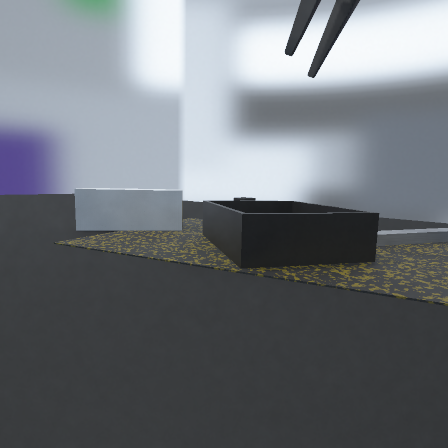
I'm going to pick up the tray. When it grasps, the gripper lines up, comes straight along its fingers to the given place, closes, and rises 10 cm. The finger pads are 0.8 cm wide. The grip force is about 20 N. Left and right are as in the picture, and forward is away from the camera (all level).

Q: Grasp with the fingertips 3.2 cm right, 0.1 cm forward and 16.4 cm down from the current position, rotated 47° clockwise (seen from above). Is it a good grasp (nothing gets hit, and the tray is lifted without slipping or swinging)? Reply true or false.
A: true
